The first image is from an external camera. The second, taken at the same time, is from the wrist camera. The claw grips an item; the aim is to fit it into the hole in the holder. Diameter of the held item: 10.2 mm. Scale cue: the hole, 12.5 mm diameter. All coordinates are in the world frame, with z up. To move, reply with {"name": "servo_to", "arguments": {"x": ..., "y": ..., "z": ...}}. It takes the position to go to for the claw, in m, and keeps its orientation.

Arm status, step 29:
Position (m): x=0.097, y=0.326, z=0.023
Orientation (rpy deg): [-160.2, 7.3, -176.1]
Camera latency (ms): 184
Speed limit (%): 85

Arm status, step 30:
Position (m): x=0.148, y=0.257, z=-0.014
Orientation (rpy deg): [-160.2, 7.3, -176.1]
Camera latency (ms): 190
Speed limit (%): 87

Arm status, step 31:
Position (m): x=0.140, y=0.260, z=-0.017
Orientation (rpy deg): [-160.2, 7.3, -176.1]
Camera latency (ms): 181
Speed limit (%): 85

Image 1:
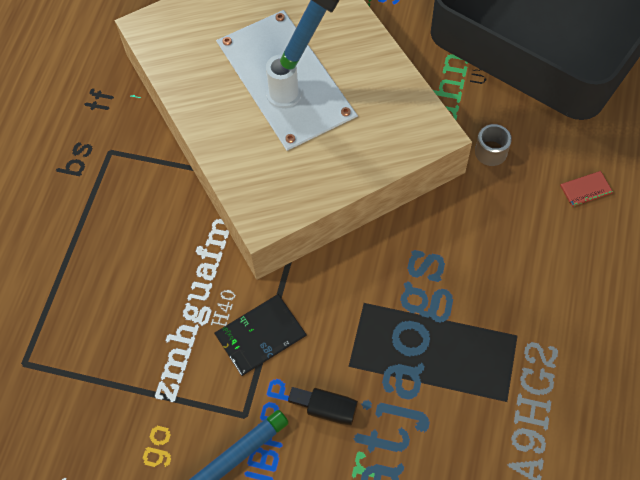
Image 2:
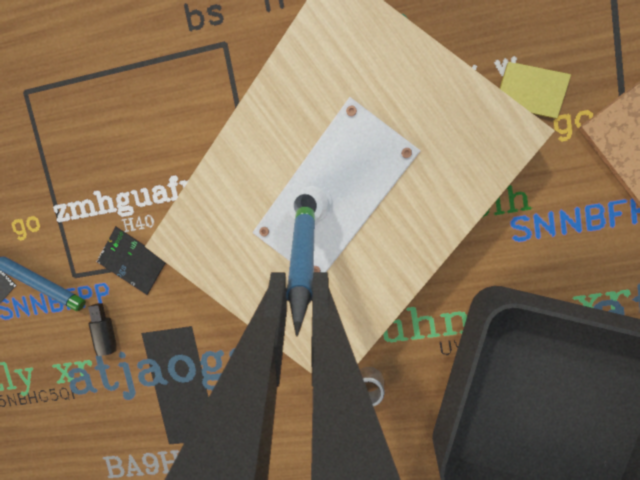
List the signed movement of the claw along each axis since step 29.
x=0.043, y=-0.066, z=-0.040
